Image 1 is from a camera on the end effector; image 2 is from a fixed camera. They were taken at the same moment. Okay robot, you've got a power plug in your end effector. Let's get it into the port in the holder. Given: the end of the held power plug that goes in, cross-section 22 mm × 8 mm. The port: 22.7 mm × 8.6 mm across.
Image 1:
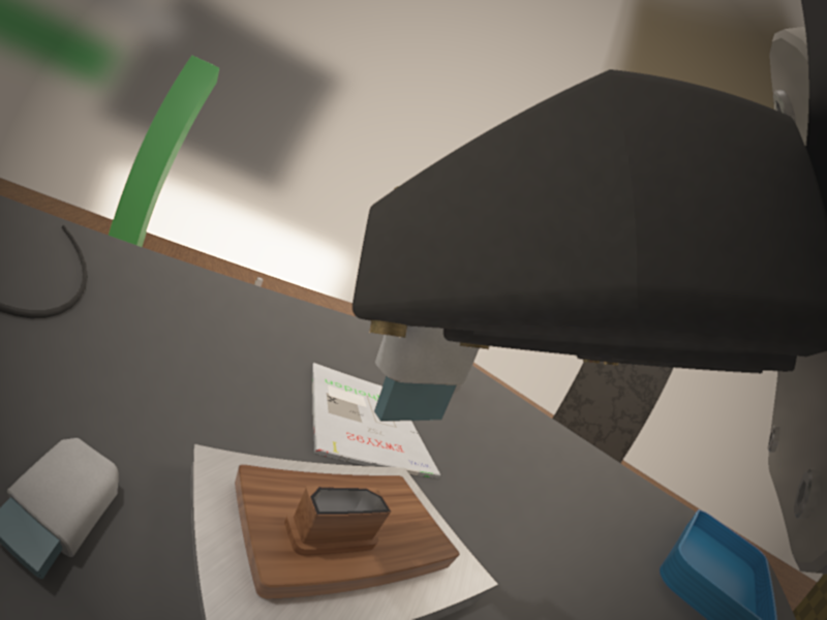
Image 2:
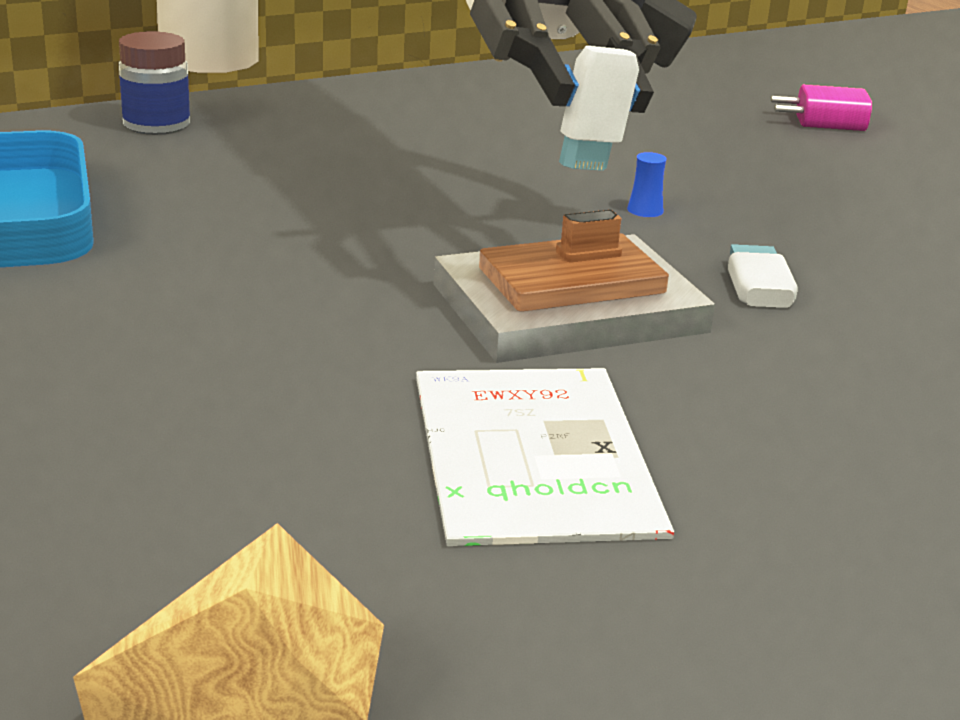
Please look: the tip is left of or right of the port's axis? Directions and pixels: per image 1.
right
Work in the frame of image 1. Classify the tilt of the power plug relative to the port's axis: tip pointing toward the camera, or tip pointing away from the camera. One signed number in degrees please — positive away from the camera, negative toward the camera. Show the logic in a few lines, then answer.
If it were straight, the power plug would be seen about 67° from end-on
It's seen about 61° from end-on
Its back end leans 67 - 61 = 6° toward the camera, so its tip points away from the camera
=> 6
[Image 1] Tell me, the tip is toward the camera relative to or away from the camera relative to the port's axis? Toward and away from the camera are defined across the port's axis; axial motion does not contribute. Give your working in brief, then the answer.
Image 1: tip at [406, 413], port at [349, 500]
Image 2: tip at [584, 166], port at [592, 216]
Let g be the gap along the axis, d the offset away from image 1's camera, and s the offset to the right in image 1
s ≈ 2.5 mm
In image 1 it looks 31.1 mm out along the axis: 0.75 g + 0.66 d - 0.01 s = 31.1
In image 2 it looks 21.8 mm out along the axis: 0.92 g - 0.37 d + 0.09 s = 21.8
Solving: g = 29.1 mm, d = 14.1 mm
=> away
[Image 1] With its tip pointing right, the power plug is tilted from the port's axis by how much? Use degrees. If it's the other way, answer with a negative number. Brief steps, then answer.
Tip at [406, 413]
20 mm back along its center line: [429, 355]
If it were straight, that would be at [436, 356]
The difference has a component of 7.1 px left
At about 3.5 px/mm, that's 7.1 / 3.5 = 2.0 mm
Its back end leans asin(2.0 / 20) = 6° that way, so its tip points right
=> 6
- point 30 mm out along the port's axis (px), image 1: [390, 424]
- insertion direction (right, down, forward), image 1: [-0.43, 0.90, 0.10]
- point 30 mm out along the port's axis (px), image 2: [598, 155]
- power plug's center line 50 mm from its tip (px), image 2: [609, 58]
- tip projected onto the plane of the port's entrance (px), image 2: [578, 226]
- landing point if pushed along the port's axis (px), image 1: [369, 481]
